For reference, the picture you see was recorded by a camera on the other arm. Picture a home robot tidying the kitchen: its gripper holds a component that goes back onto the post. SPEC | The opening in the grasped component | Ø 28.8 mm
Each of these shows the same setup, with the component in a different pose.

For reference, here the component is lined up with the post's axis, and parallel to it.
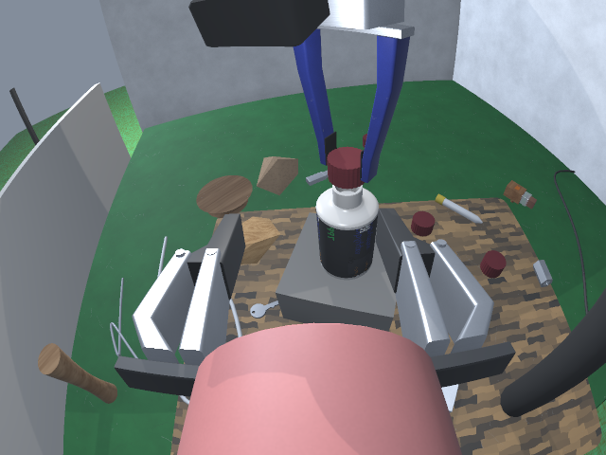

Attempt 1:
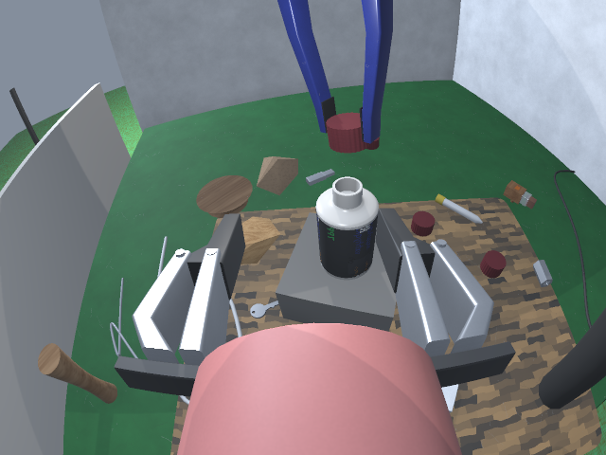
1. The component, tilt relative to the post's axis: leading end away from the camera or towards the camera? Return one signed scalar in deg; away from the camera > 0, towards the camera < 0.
-4
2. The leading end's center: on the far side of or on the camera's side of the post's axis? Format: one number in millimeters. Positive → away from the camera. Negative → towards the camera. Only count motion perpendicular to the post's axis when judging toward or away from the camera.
2.8
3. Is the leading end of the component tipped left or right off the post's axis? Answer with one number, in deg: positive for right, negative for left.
5
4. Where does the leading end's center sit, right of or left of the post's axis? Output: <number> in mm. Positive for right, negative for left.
2.0

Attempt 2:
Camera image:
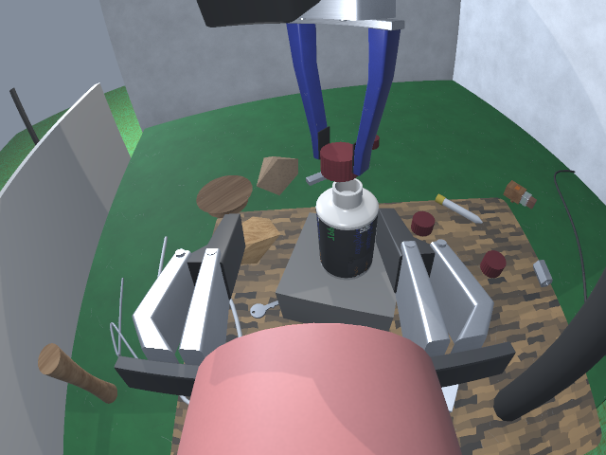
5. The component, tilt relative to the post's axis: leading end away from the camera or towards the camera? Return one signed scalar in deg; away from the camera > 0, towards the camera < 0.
-3
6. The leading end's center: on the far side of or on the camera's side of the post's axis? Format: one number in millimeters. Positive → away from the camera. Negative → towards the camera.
5.6
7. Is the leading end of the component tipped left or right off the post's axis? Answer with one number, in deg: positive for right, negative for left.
-1
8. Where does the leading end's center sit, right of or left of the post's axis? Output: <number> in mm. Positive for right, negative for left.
-6.5

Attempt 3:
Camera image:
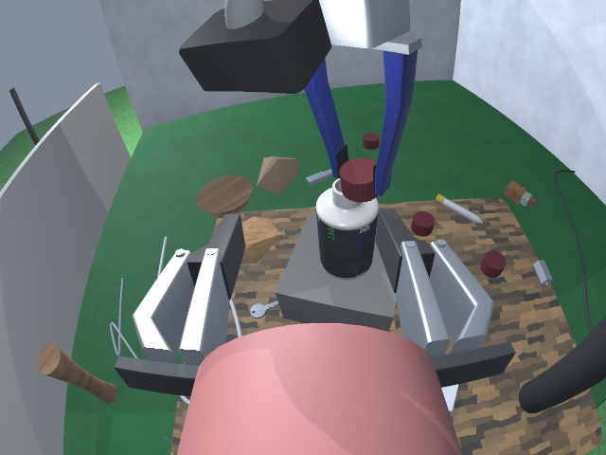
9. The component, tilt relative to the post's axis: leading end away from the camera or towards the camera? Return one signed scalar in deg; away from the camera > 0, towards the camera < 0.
3
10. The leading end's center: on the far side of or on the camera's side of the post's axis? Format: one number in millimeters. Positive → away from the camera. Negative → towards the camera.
-8.3
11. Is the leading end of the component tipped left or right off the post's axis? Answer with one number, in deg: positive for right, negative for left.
4
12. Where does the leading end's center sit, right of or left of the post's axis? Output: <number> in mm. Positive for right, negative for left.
12.2

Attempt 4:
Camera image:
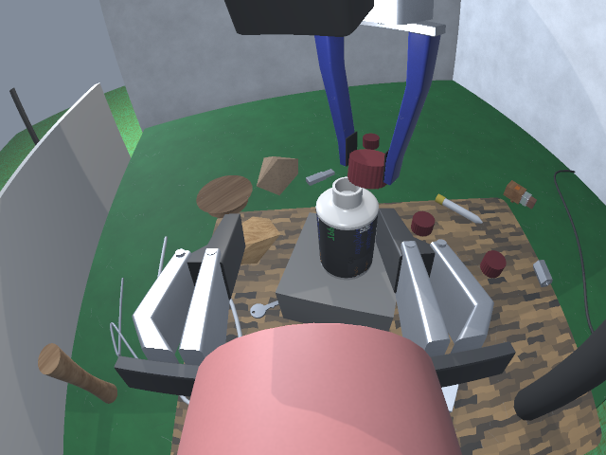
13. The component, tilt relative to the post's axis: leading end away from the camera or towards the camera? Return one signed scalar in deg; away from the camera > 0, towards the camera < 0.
-10
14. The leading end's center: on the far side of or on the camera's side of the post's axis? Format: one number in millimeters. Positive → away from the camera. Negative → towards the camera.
-8.6
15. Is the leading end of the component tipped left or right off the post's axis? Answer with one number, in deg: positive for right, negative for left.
-5
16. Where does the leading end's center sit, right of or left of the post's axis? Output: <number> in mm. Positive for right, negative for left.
17.4

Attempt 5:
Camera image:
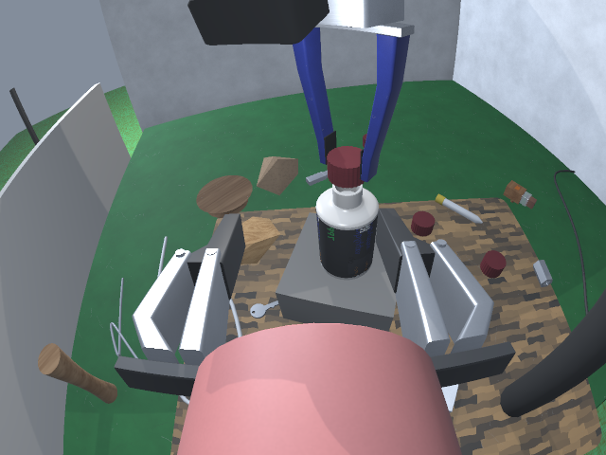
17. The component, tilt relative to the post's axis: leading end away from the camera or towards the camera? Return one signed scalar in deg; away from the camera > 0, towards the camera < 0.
0
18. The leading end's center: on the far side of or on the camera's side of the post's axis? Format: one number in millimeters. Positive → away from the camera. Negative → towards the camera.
-0.2
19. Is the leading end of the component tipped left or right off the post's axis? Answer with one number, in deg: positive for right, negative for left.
0
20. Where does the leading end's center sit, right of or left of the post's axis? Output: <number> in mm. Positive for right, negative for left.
-0.2

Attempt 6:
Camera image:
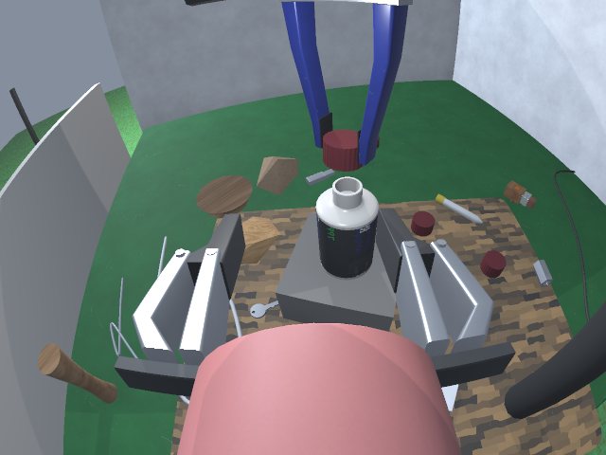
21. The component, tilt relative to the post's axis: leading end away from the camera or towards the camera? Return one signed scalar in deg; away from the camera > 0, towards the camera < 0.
-3
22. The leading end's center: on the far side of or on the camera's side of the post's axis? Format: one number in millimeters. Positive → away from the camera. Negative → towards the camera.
-5.1
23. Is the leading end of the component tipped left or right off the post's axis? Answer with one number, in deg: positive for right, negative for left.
-3
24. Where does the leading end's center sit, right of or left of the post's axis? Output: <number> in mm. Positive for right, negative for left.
-3.2

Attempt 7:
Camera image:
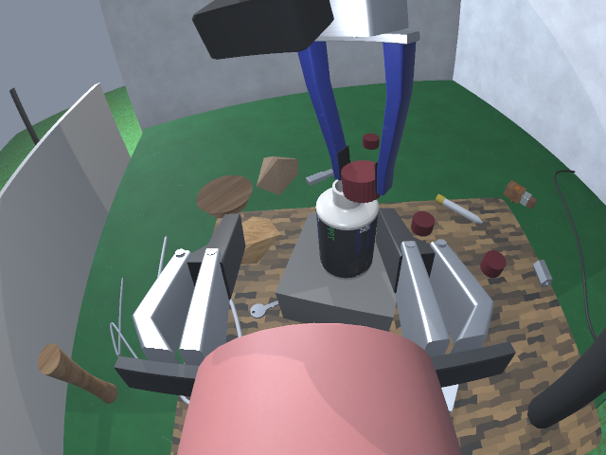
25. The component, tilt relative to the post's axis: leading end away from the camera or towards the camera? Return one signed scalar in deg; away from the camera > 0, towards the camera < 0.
-4
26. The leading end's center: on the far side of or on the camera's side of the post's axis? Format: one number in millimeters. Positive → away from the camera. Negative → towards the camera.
-11.2
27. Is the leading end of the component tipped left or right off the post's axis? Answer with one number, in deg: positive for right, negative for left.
5
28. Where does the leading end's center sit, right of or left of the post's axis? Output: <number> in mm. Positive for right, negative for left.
13.6
